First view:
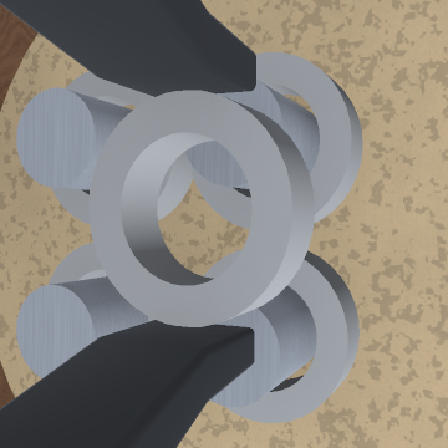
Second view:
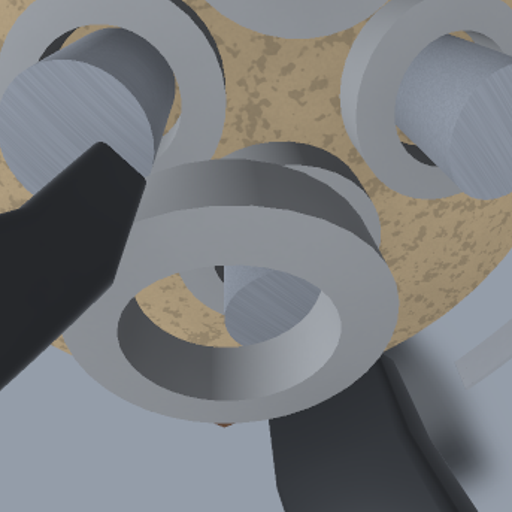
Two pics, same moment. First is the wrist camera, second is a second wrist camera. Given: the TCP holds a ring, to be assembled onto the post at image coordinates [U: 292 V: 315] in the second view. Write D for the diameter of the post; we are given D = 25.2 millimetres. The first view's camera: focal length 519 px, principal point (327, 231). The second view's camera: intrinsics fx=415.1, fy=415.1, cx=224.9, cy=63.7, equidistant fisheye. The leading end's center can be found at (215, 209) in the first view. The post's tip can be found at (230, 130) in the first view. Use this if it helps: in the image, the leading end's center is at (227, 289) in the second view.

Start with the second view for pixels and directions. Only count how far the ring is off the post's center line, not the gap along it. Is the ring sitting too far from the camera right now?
No
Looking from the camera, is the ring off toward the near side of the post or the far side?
Near side
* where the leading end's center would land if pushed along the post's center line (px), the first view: (227, 210)
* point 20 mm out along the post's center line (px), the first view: (179, 112)
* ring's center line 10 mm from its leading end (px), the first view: (188, 209)
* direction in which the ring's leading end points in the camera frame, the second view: [-0.02, -0.21, 0.98]
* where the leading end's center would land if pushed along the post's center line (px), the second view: (227, 267)
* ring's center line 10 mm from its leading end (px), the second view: (229, 336)
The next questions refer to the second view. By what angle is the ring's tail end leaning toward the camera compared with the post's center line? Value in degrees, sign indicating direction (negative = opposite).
1
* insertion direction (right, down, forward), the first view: [0.31, -0.02, 0.95]
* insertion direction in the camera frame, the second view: [-0.01, -0.23, 0.97]
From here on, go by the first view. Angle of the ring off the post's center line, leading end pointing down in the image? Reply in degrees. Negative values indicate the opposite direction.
-1
